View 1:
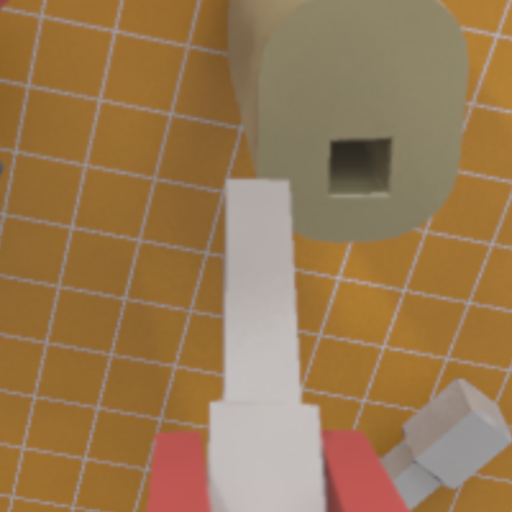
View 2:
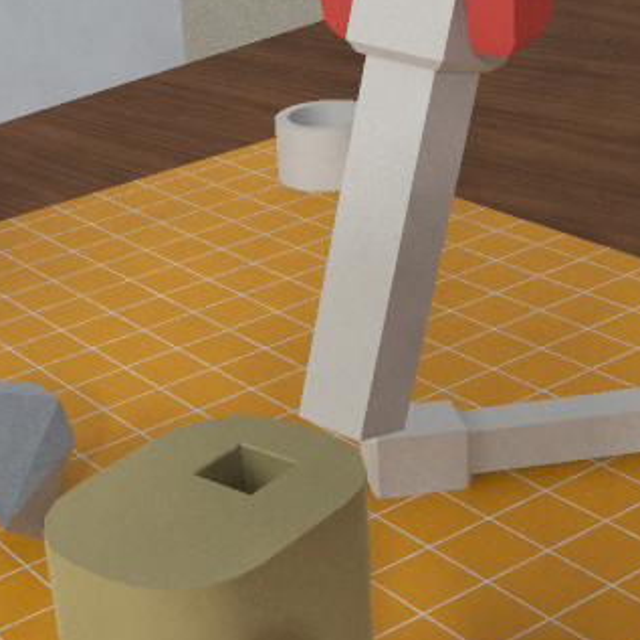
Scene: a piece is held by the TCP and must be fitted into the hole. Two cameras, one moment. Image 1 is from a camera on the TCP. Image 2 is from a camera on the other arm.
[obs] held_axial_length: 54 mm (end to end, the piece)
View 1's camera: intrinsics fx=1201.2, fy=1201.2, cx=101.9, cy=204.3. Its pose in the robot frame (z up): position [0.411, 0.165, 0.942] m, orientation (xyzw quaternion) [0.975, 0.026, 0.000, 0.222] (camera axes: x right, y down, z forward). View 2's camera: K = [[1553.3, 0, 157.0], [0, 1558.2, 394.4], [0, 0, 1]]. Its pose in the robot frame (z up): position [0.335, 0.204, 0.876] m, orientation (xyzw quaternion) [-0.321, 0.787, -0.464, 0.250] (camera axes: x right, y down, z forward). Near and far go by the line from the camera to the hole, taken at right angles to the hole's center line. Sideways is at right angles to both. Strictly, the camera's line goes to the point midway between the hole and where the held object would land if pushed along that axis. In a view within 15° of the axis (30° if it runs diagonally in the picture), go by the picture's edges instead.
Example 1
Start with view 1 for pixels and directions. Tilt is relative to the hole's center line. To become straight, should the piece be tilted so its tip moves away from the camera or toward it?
It should be tilted so its tip moves away from the camera.

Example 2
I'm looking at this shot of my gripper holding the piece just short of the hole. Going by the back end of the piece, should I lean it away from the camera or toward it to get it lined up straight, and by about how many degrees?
Toward the camera, 13°

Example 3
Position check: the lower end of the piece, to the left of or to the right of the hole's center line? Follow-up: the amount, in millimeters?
left, 14.4 mm

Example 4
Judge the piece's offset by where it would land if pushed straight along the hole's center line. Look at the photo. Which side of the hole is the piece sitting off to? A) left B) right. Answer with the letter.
A

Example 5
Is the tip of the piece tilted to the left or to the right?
The tip is tilted to the right.

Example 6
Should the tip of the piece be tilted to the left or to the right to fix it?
The tip should be tilted to the left.

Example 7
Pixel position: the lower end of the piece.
(256, 202)

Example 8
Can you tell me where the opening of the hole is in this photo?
(359, 167)

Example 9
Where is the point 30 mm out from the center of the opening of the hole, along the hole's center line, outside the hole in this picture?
(406, 272)

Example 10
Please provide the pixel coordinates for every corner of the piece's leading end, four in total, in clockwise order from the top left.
(226, 178), (289, 180), (285, 226), (224, 224)

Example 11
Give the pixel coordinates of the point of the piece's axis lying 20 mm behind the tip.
(258, 313)

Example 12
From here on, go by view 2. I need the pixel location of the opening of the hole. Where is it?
(245, 467)

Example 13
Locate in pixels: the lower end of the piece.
(351, 422)

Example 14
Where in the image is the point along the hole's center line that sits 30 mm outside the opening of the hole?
(225, 218)

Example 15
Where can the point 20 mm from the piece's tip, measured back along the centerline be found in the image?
(388, 236)

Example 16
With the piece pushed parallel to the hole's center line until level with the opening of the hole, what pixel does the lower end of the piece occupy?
(355, 506)

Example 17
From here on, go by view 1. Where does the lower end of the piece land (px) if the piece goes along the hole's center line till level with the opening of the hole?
(248, 171)
